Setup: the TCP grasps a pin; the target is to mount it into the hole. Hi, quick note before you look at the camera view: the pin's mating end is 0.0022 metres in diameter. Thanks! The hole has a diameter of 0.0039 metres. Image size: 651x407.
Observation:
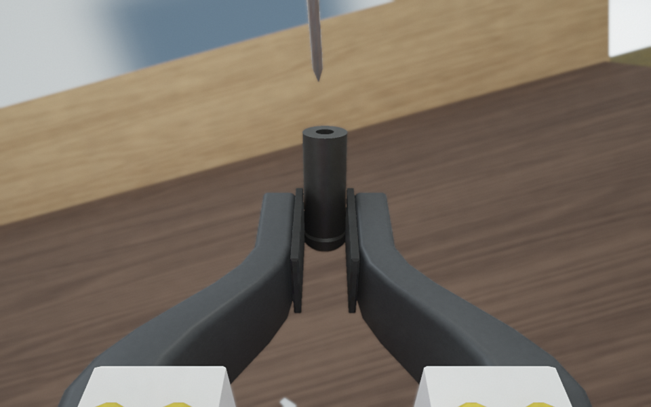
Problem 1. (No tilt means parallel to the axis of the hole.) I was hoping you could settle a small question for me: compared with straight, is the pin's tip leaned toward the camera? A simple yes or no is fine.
No

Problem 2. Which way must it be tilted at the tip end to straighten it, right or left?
left

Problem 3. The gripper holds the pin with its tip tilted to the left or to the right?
The tip is tilted to the right.

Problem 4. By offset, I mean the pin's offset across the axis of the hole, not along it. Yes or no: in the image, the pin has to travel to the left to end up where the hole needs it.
No
